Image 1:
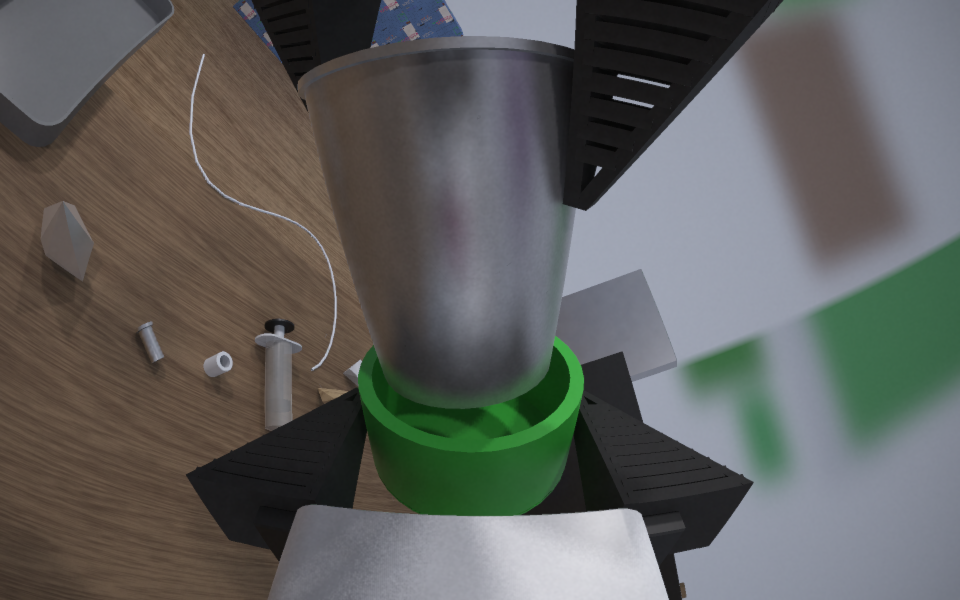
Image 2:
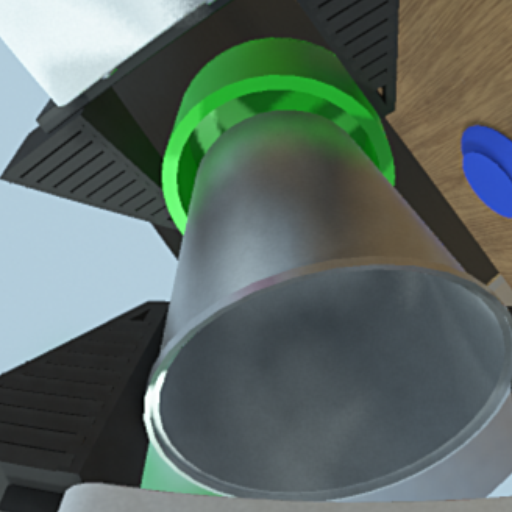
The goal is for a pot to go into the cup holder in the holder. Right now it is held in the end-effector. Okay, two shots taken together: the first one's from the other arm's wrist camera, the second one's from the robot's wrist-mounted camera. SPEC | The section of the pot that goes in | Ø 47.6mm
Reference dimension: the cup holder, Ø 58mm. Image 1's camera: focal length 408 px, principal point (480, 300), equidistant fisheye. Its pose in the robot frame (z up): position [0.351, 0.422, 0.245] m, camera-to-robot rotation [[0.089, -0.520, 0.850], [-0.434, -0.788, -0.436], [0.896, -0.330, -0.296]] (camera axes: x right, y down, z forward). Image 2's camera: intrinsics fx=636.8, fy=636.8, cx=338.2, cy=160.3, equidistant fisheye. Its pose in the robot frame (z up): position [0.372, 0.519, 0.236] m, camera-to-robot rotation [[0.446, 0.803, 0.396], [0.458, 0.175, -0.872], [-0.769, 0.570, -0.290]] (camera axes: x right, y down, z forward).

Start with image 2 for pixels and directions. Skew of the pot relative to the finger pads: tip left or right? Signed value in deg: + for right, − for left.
-13

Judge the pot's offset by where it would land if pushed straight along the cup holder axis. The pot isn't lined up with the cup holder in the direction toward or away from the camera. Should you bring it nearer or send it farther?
Farther

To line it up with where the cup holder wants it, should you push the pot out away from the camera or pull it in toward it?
Push out

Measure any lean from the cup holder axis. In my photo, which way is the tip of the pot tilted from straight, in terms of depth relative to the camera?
Toward the camera

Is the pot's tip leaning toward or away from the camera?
It's leaning toward the camera.

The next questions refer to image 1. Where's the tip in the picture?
(466, 359)

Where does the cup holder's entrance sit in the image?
(471, 367)

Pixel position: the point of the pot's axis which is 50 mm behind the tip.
(454, 180)

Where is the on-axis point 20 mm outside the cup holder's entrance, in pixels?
(472, 306)

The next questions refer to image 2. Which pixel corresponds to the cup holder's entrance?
(278, 185)

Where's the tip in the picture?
(281, 187)

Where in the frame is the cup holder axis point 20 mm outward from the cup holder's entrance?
(279, 224)

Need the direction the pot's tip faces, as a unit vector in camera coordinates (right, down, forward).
[-0.21, -0.51, 0.84]

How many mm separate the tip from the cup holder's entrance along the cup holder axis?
3.2 mm

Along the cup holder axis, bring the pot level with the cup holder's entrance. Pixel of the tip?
(281, 181)

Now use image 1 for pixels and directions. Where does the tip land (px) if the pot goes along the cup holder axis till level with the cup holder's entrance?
(466, 368)
